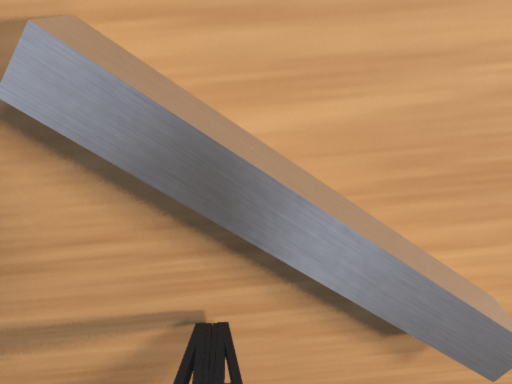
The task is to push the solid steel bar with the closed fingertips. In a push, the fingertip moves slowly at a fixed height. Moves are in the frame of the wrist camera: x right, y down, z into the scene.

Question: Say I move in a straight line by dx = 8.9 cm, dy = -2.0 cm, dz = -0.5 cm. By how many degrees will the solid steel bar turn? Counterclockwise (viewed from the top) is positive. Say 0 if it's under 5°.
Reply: 17
